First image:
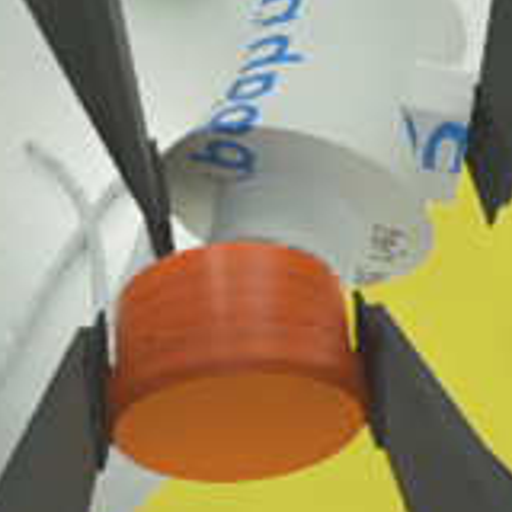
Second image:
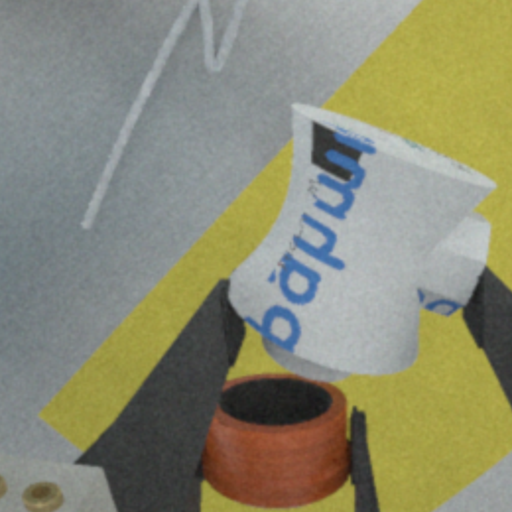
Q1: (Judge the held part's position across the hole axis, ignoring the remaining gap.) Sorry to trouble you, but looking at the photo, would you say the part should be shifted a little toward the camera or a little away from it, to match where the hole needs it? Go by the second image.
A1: toward

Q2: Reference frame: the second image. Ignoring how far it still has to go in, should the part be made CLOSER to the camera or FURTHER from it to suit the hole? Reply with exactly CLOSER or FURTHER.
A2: CLOSER

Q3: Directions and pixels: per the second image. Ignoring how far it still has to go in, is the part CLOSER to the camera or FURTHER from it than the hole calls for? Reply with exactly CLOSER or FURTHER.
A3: FURTHER

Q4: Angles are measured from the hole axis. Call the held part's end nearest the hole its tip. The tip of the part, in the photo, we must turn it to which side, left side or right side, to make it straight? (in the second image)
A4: right

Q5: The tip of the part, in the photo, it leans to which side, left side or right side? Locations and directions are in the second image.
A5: left

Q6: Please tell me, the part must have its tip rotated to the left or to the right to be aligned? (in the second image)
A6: To the right.

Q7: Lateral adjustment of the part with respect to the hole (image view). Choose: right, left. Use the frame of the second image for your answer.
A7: Left

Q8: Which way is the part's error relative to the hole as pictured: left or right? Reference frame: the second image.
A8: Right

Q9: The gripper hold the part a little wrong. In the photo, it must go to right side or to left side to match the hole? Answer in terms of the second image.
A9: Left side

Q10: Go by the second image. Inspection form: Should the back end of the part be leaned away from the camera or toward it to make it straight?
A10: The back end should be leaned 10° away from the camera.

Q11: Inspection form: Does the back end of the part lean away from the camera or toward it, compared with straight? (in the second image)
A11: The back end leans 10° toward the camera.
